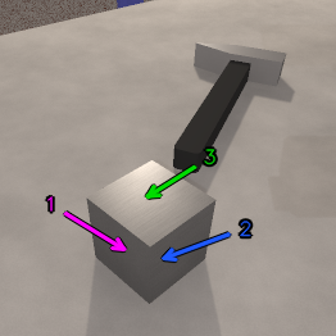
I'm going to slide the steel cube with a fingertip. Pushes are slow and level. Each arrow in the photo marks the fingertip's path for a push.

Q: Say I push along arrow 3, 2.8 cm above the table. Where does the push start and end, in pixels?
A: From [194, 167] to [148, 196]

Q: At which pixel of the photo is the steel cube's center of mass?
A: [150, 230]

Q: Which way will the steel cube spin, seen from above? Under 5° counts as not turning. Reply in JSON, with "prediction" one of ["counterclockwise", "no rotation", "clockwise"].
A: {"prediction": "counterclockwise"}
